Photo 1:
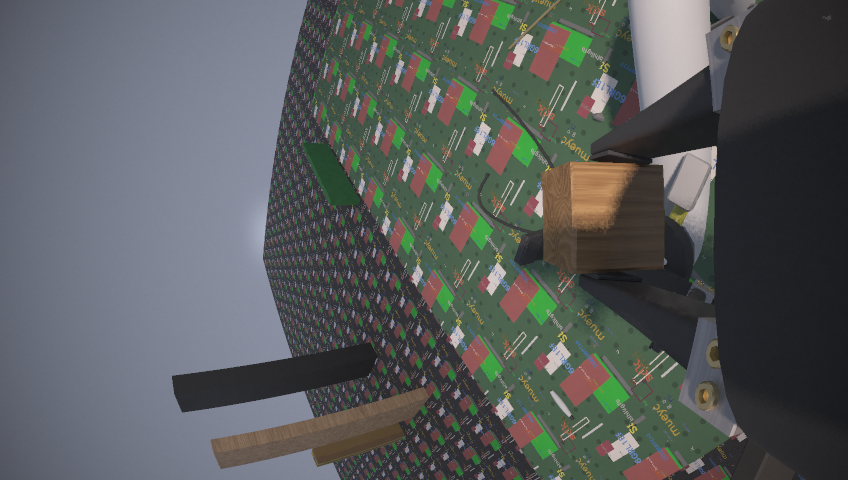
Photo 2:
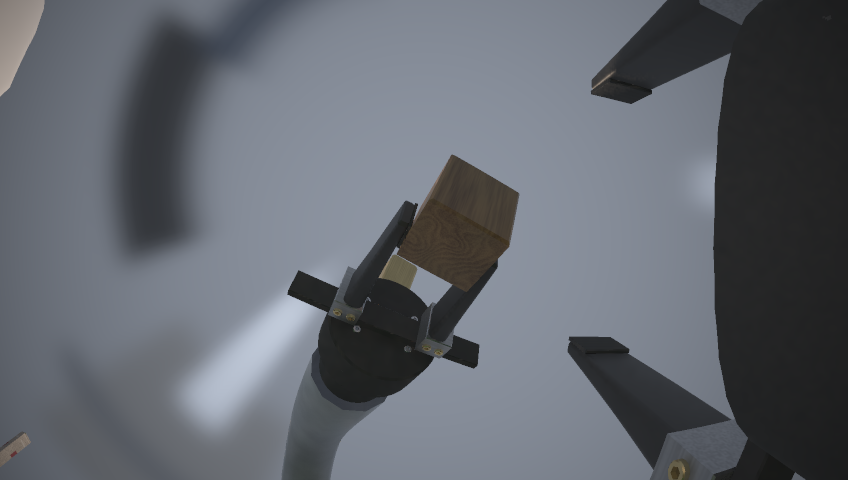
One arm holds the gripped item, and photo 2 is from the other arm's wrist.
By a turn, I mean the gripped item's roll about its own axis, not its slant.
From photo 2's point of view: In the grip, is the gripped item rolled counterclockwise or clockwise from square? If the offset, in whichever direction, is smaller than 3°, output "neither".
clockwise

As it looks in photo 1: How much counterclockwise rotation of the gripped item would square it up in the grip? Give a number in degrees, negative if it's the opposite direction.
-7

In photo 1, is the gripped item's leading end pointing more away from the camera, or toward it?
away
